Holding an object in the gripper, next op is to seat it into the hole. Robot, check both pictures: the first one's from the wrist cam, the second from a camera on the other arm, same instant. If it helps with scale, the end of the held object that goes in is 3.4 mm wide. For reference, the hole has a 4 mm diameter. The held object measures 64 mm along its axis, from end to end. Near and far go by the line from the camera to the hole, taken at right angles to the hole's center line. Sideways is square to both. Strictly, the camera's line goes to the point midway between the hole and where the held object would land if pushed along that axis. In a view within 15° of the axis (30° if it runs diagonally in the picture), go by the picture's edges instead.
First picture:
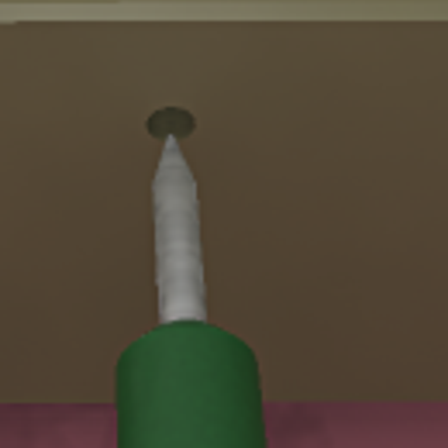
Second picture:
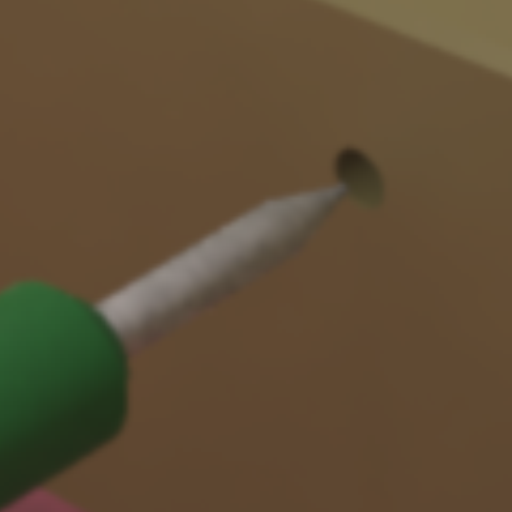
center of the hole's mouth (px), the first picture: (171, 124)
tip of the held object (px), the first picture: (170, 136)
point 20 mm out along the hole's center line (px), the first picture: (185, 337)
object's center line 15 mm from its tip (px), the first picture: (181, 293)
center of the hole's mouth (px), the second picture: (359, 178)
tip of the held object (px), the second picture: (345, 189)
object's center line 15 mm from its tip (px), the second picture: (151, 308)
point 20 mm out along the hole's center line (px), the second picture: (99, 339)
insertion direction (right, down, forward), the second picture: [0.56, -0.38, 0.73]
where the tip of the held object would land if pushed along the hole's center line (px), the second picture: (359, 180)
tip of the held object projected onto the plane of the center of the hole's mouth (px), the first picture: (170, 125)
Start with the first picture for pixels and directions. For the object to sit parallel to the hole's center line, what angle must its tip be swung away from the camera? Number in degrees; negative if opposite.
0
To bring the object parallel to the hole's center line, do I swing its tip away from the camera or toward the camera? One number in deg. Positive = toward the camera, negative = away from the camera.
0
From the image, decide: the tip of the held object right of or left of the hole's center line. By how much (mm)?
0 mm
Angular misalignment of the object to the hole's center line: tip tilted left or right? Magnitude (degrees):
0 deg
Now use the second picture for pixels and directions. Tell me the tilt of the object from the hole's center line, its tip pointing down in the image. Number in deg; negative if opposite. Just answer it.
0
